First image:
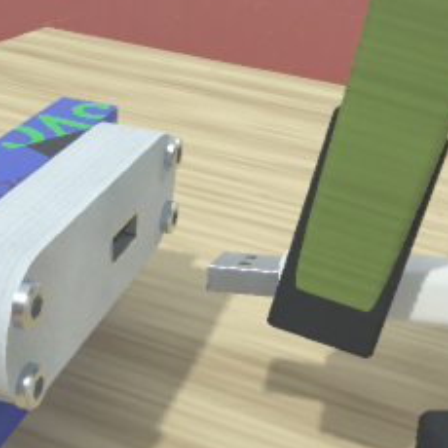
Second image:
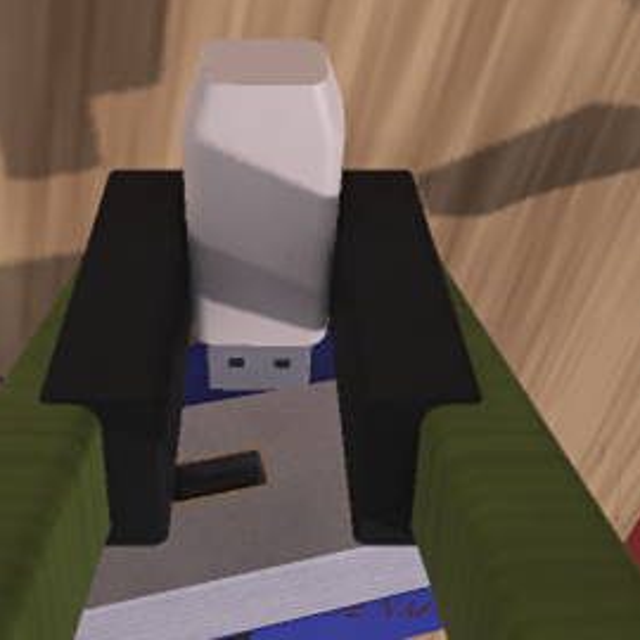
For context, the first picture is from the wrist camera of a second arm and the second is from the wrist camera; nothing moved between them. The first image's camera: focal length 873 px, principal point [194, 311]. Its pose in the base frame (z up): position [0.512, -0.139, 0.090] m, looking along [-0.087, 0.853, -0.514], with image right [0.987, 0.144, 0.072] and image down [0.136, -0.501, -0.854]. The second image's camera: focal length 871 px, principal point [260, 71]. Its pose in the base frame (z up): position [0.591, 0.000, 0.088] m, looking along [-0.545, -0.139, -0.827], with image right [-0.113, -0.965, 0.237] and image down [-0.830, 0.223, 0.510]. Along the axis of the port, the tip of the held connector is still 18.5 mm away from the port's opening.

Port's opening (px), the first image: [124, 237]
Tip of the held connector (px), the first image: [214, 270]
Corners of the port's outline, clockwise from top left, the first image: [137, 211], [136, 236], [111, 265], [112, 238]
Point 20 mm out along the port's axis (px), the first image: [230, 259]
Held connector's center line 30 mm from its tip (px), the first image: [393, 286]
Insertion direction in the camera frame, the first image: [-0.95, -0.21, 0.21]
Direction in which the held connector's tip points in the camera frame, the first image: [-0.97, -0.10, 0.23]
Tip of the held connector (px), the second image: [258, 374]
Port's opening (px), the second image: [216, 475]
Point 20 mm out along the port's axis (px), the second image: [217, 373]
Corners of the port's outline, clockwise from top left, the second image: [166, 467], [258, 449], [268, 483], [172, 503]
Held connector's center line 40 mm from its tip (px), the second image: [263, 129]
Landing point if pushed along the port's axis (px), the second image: [254, 467]
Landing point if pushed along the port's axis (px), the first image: [114, 249]
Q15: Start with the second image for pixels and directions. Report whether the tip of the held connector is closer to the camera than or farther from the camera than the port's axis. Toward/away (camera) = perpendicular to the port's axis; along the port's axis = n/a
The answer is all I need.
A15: Farther
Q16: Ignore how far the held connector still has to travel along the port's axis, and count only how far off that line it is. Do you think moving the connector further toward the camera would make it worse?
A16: No
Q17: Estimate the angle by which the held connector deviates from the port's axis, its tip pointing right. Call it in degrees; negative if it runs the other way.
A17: 1.1
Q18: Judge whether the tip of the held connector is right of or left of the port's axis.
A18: Right
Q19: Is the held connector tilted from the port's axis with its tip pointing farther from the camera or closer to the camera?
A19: Farther
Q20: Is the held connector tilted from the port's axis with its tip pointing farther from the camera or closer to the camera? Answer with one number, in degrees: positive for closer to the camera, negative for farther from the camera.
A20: -6.3
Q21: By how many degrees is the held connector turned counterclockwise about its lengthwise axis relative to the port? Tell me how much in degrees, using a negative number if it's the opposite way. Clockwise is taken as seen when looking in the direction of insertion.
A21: -13.8
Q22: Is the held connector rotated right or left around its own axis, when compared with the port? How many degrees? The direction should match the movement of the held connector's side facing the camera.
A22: Left, 13.8°
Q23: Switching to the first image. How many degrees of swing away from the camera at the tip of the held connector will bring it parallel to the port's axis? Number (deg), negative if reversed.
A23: -0.5
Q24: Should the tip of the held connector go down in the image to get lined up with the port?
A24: No
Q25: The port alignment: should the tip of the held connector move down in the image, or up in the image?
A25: Up
